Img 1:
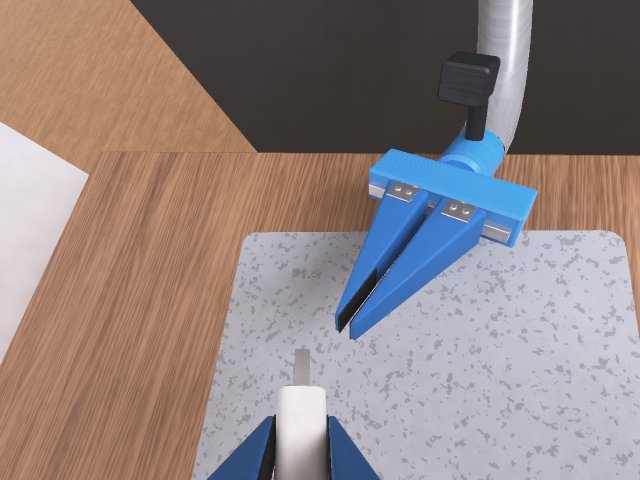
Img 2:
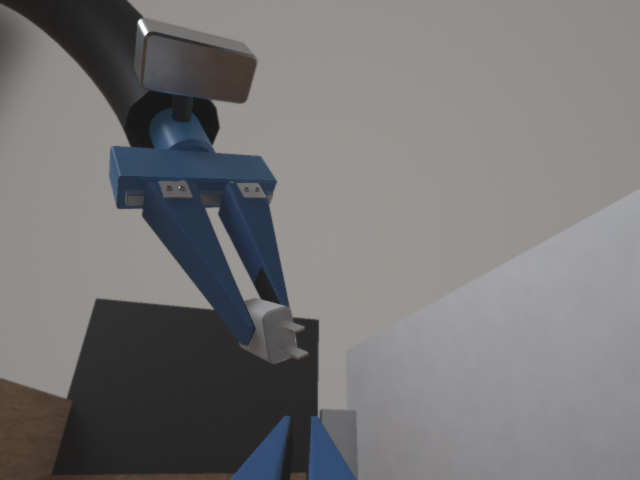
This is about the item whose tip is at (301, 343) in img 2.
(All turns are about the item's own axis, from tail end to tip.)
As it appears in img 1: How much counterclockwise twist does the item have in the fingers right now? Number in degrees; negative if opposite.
-5.9

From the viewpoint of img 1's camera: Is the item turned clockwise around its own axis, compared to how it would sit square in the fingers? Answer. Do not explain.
Yes
